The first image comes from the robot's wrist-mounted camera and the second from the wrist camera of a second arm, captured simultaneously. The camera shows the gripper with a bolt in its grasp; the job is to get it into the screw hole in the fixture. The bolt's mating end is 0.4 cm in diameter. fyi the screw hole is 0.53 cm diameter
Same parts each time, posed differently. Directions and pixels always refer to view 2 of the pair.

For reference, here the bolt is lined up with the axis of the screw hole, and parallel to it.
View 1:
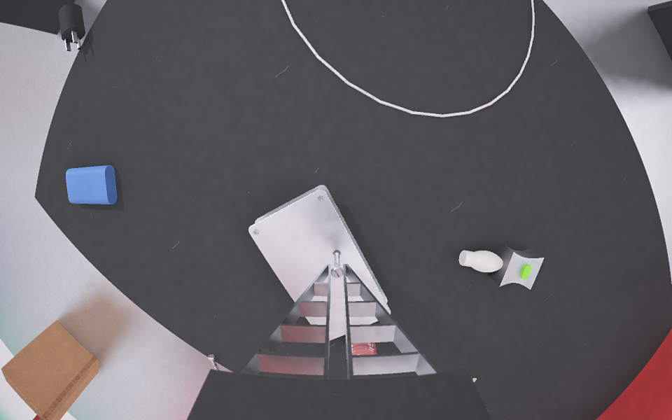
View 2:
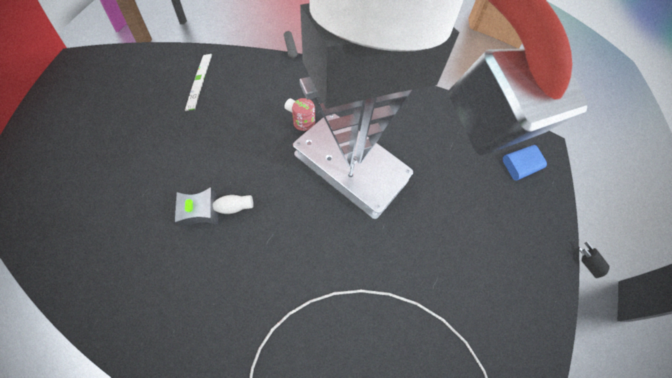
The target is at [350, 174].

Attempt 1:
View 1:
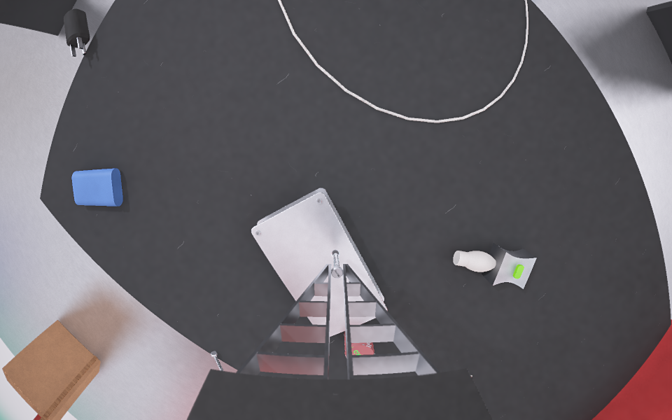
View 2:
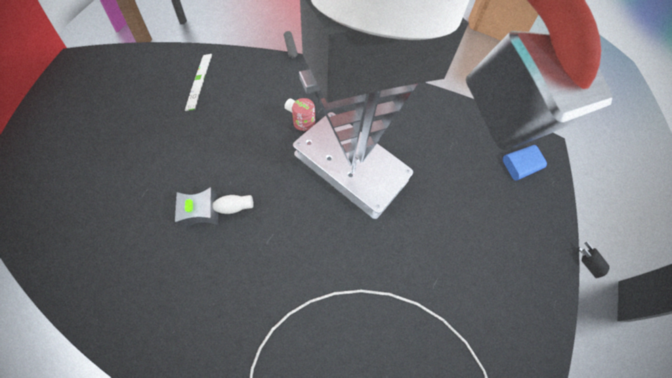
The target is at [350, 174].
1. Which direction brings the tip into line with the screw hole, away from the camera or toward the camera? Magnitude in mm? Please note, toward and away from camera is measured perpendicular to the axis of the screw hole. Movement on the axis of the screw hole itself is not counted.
away, 3 mm
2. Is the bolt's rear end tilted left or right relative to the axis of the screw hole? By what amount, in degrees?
left, 0.8 deg

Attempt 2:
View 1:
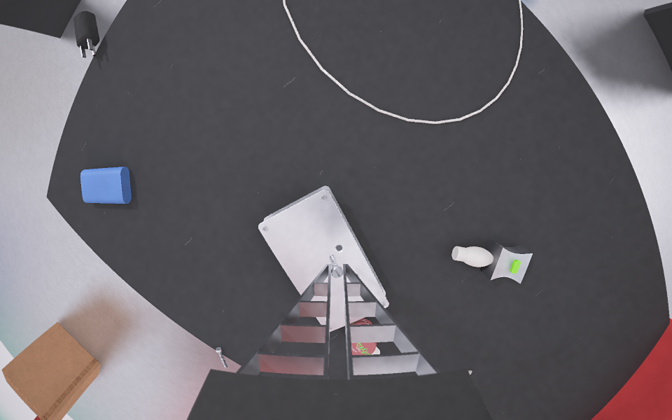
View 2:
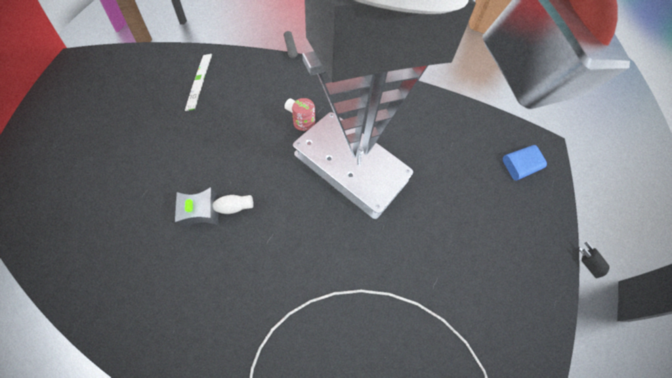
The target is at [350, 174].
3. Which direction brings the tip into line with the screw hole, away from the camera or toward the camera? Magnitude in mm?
toward, 2 mm
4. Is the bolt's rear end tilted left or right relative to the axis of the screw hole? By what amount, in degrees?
left, 4.5 deg

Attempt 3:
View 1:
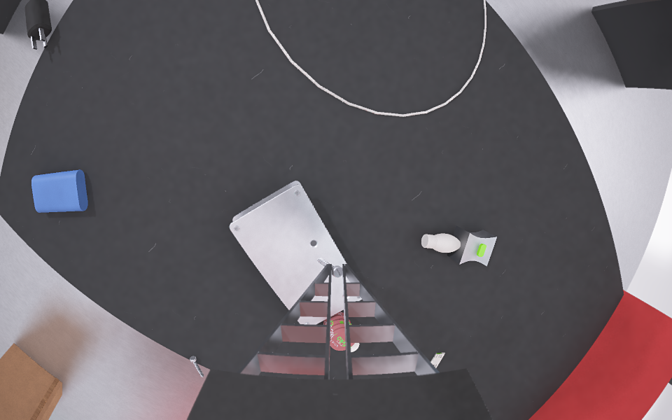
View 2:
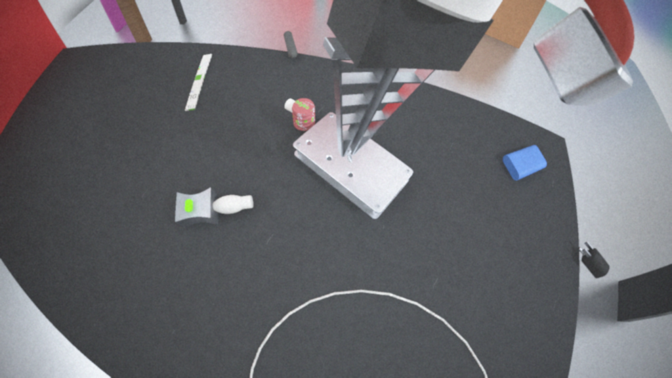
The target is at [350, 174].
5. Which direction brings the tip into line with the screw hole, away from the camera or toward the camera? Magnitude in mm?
toward, 2 mm
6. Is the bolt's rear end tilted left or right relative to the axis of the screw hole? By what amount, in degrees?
left, 8.9 deg

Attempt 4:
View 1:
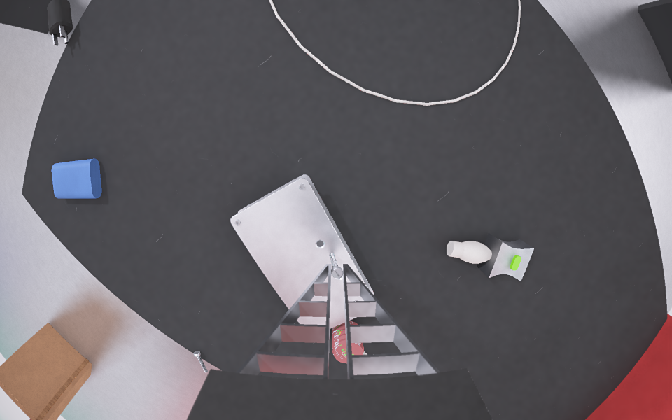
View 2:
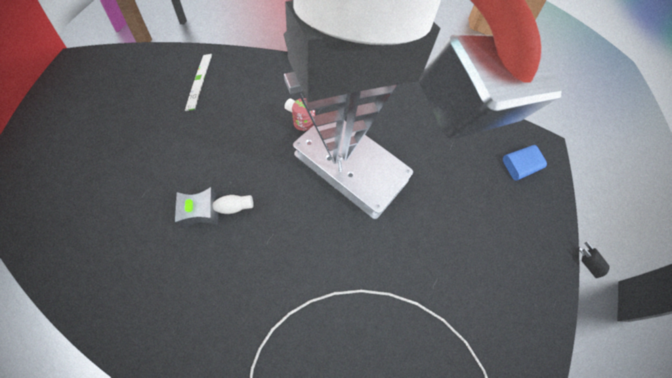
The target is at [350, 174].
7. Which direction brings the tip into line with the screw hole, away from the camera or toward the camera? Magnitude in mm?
toward, 3 mm
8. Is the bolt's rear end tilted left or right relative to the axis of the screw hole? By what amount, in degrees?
left, 5.2 deg

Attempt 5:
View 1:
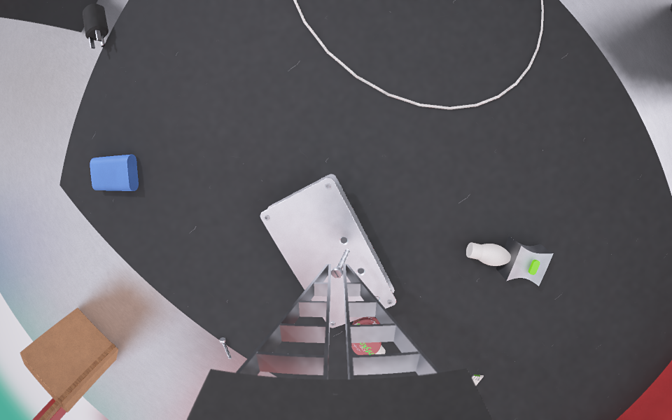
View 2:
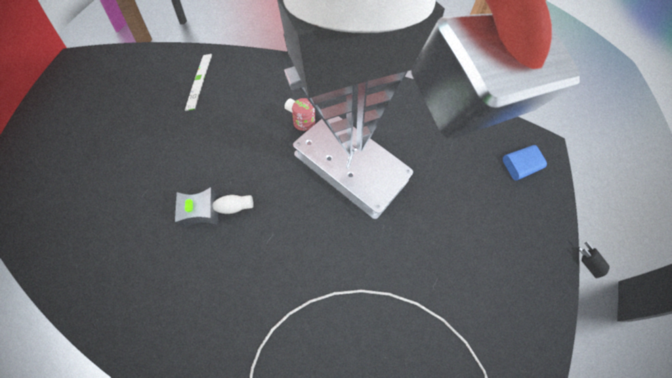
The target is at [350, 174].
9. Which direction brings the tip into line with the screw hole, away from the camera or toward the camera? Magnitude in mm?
toward, 1 mm
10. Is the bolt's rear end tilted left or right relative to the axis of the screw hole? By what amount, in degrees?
right, 5.4 deg
